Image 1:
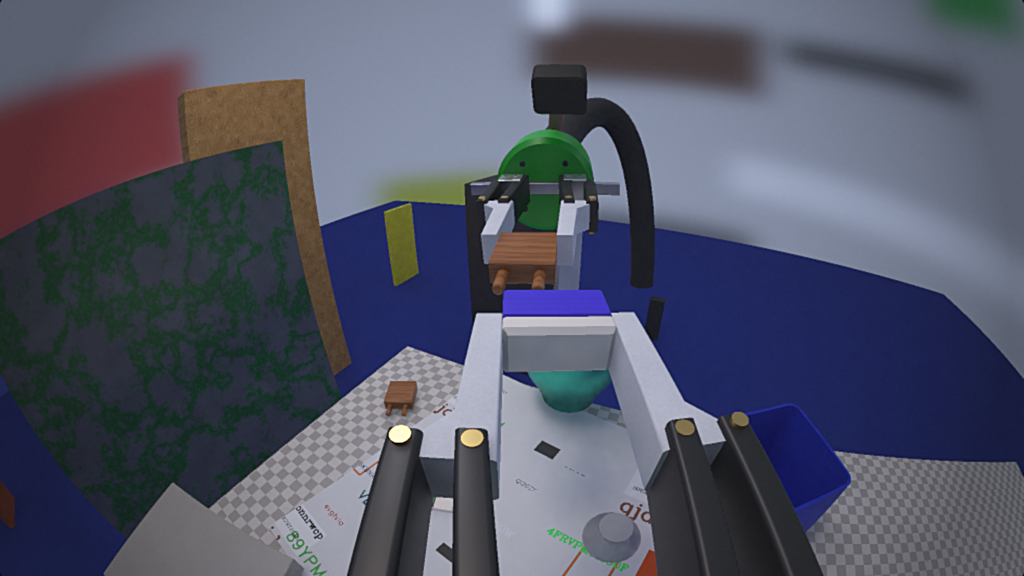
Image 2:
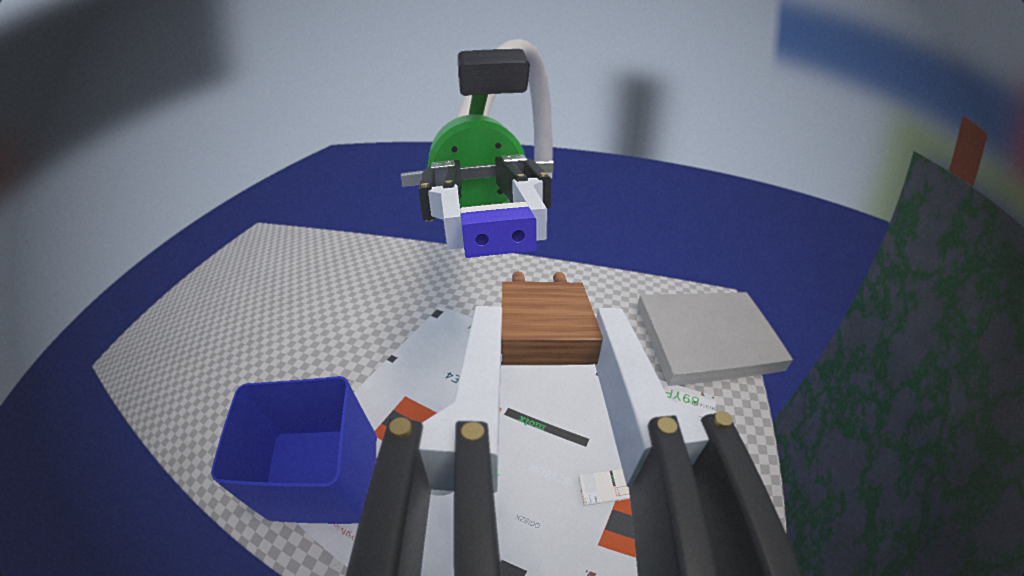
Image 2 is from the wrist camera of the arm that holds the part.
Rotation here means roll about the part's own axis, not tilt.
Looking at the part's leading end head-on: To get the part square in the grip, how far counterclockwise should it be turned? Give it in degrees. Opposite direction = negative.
0
